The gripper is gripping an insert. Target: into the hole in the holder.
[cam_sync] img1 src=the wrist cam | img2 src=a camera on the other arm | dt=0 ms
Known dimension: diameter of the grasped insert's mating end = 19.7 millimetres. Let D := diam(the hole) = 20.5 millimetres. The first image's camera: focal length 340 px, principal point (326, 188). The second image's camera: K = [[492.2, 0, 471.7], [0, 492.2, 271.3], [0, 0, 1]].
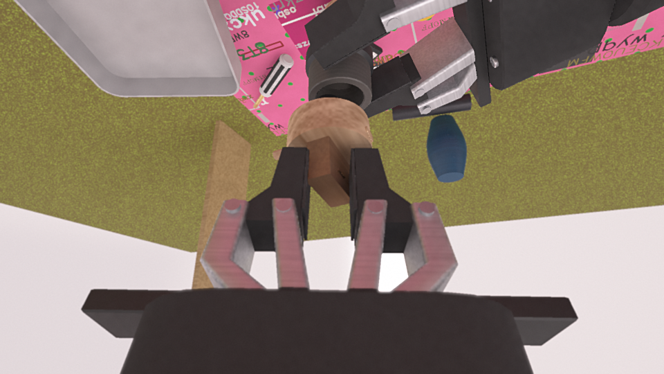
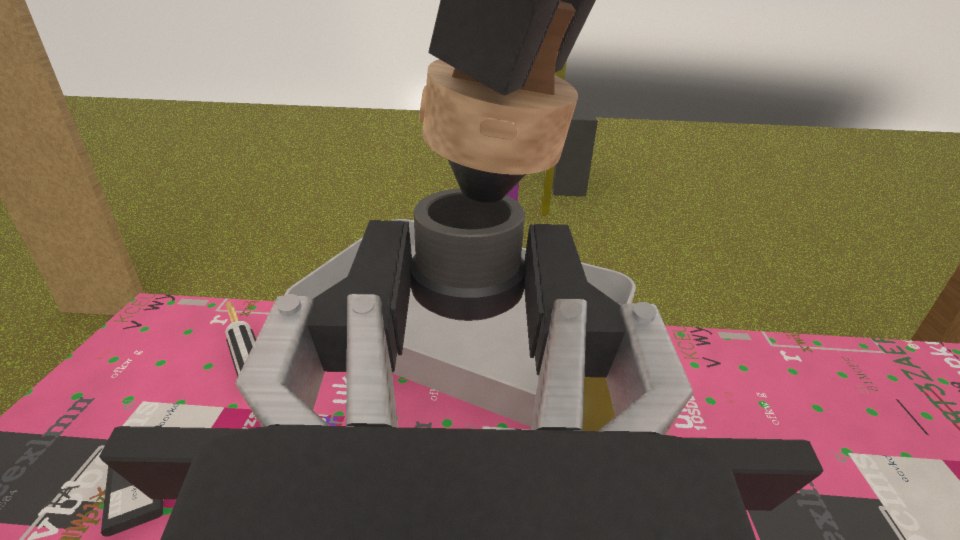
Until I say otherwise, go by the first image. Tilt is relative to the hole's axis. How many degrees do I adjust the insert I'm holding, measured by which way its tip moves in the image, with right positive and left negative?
2°
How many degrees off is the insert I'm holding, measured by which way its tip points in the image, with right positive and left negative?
-2°
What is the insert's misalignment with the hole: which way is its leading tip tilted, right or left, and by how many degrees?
Left, 2 degrees
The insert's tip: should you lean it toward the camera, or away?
toward
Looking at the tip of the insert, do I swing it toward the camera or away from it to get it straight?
Toward
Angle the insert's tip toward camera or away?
toward
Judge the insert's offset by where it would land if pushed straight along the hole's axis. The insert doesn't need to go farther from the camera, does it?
Yes, it does.
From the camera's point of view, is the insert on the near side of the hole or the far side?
The near side.
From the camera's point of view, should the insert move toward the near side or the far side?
Toward the far side.
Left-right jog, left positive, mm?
-5.2 mm
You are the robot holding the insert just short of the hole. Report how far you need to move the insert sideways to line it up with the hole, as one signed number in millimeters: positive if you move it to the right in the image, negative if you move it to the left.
+5.2 mm
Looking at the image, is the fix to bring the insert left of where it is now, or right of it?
The fix is to bring it right.
